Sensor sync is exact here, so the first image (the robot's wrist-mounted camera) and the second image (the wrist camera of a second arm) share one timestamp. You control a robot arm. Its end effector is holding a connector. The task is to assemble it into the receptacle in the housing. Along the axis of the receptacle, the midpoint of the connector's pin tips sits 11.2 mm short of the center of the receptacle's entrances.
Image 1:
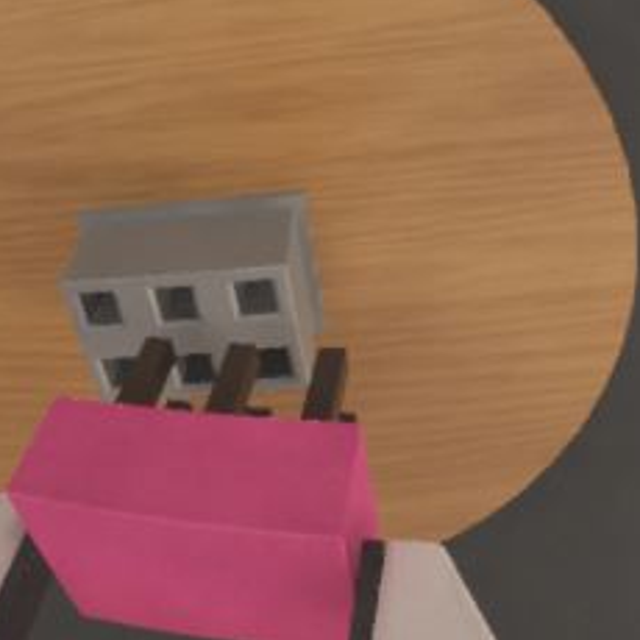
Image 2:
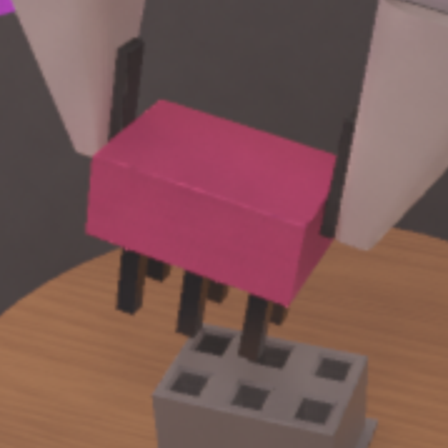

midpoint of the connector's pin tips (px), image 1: [253, 386]
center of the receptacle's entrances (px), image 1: [185, 340]
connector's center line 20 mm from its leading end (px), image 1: [216, 500]
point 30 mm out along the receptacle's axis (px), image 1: [150, 486]
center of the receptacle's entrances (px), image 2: [261, 374]
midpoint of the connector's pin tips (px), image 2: [202, 313]
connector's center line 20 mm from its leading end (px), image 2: [216, 220]
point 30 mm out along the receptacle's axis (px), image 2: [256, 238]
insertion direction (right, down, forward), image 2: [0.03, 0.80, 0.60]
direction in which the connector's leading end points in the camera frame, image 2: [-0.16, 0.80, 0.59]
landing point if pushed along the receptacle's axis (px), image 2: [206, 360]
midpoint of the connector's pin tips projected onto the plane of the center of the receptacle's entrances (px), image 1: [259, 337]

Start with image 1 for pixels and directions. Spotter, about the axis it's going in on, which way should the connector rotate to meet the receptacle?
Counterclockwise

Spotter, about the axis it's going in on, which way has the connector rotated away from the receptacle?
Clockwise

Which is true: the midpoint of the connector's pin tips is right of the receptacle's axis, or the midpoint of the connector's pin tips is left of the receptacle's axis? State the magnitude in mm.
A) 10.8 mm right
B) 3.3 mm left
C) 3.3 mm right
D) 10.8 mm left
A

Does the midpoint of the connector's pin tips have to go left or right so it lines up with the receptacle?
left

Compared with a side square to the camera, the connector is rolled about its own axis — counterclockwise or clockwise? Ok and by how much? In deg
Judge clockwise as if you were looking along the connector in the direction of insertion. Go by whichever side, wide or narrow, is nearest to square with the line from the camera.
23 degrees counterclockwise

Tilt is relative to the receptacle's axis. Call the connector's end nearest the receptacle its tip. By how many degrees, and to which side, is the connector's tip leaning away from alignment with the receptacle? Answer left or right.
8 degrees, right

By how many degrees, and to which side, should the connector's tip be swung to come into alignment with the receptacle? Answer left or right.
8 degrees, left

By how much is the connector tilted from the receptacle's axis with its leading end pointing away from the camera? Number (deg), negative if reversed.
-7

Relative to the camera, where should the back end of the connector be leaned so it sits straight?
Toward the camera

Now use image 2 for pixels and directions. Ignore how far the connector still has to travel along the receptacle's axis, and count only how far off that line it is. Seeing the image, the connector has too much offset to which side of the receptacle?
The left

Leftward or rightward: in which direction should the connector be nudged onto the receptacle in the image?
Rightward
